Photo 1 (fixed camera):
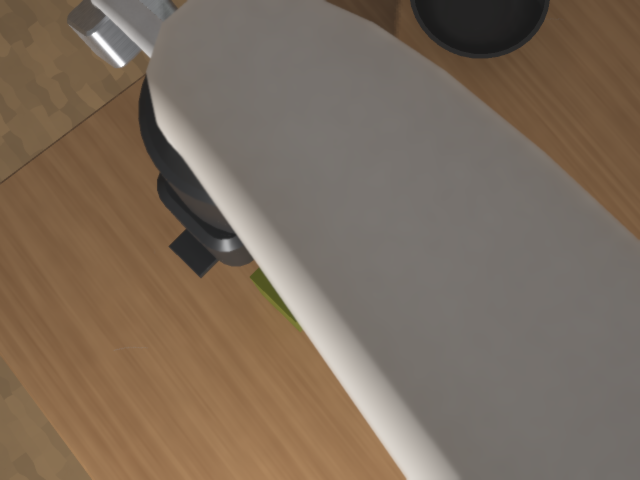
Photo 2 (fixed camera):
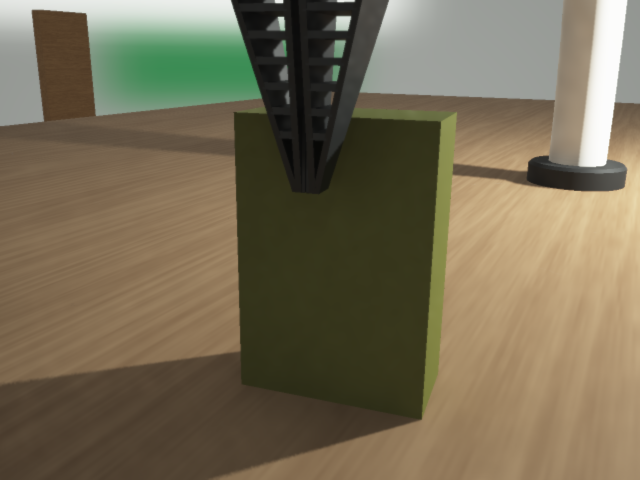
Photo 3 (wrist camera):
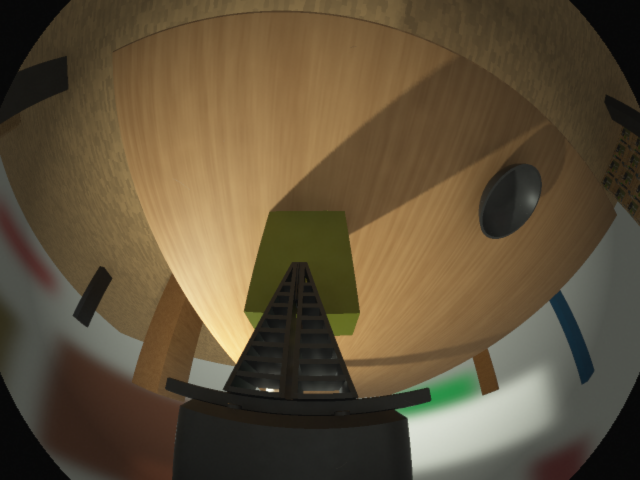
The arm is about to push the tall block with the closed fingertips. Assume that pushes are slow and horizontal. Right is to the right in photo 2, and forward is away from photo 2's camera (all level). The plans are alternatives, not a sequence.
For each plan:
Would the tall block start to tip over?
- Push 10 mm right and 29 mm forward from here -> Yes.
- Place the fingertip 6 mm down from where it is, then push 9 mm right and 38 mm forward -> Yes.
